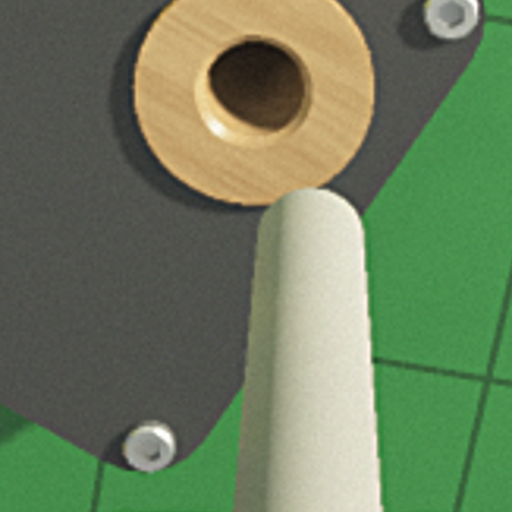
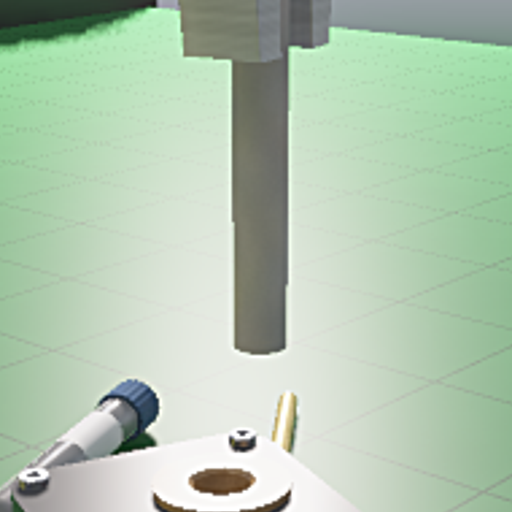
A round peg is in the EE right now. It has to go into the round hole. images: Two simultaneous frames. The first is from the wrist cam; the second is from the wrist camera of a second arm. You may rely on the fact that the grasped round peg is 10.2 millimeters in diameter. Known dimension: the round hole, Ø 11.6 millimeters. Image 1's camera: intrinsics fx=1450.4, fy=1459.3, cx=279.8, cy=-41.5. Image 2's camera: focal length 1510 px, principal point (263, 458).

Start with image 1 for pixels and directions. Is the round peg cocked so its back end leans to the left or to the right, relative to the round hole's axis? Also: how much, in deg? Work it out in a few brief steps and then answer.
Tip at (310, 237)
30 mm back along its center line: (308, 412)
If it were straight, that would be at (310, 405)
The difference has a component of 2.1 px to the left
At about 12.99 px/mm, that's 2.1 / 12.99 = 0.2 mm
Its back end leans asin(0.2 / 30) = 0° that way
So: 0 degrees
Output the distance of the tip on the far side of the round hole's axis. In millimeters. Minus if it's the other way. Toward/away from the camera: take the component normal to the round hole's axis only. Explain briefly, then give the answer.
Image 1: tip at (310, 237), round hole at (254, 92)
Image 2: tip at (260, 345), round hole at (221, 480)
Let g be the gap along the axis, d the offset away from image 1's camera, and s the offset to the right in image 1
s ≈ 6.6 mm
In image 1 it looks 13.3 mm out along the axis: 0.33 g + 0.94 d - 0.06 s = 13.3
In image 2 it looks 25.3 mm out along the axis: 0.91 g - 0.25 d + 0.33 s = 25.3
Solving: g = 26.8 mm, d = 5.2 mm
So: +5.2
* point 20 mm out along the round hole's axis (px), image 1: (246, 158)
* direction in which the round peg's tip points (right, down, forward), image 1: [0.02, -0.26, 0.96]
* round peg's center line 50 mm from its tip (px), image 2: (260, 76)
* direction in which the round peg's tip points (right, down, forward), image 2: [0.00, 0.91, 0.42]
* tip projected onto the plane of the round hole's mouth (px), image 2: (262, 474)
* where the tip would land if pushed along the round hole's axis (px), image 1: (309, 136)
